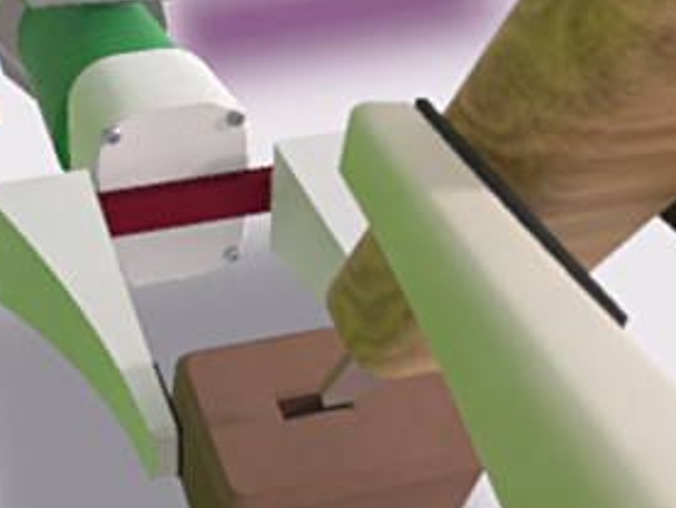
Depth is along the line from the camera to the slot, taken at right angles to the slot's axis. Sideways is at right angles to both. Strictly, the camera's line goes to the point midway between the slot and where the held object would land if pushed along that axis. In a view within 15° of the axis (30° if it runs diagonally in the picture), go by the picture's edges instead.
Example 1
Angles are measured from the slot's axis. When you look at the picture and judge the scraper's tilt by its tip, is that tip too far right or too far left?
The tip is too far left.

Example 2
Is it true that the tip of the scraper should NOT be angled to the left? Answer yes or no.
yes

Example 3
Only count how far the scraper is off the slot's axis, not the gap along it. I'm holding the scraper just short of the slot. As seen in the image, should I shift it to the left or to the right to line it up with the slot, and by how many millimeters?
To the left, 3.3 mm

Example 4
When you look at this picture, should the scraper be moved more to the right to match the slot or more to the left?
left

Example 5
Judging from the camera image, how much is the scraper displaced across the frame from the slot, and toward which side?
3.3 mm toward the right

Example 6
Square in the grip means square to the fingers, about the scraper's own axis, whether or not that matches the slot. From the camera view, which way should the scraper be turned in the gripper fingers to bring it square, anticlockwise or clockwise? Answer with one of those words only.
clockwise

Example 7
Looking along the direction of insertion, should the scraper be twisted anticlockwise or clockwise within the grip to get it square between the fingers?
clockwise

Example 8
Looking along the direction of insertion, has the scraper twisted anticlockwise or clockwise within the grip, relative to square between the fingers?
anticlockwise

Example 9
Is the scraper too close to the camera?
Yes.

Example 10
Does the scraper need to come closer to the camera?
No.

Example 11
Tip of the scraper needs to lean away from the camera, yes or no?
No
